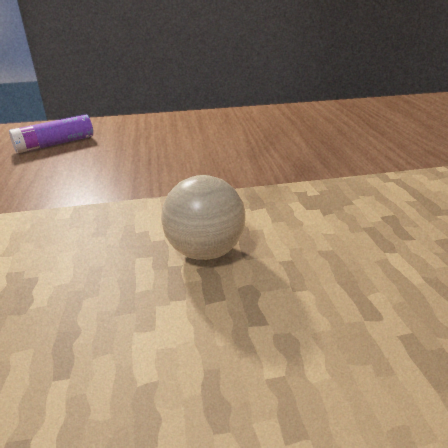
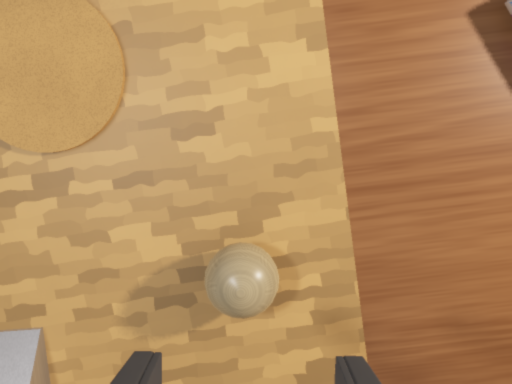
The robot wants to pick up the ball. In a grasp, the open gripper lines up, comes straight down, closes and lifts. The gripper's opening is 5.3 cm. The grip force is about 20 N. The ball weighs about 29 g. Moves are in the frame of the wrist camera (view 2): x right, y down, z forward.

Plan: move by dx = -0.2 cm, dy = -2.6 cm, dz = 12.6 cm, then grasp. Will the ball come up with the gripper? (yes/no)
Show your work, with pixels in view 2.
Open fingertips: [206, 238] and [291, 240]
Their height above the table: 1.4 cm
Way in: clear.
The fingers overlap it by 2.3 cm from their tips.
They only catch its edge, so the first finger pushes it aside.
Answer: no

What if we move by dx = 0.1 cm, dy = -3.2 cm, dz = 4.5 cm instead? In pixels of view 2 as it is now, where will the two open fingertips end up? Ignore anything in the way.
[188, 246] and [314, 249]

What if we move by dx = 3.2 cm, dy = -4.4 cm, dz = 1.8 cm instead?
[264, 224] and [414, 228]

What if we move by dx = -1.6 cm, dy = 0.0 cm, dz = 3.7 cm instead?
[142, 329] and [275, 332]

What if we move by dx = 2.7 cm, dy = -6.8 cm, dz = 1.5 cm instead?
[251, 155] and [405, 159]
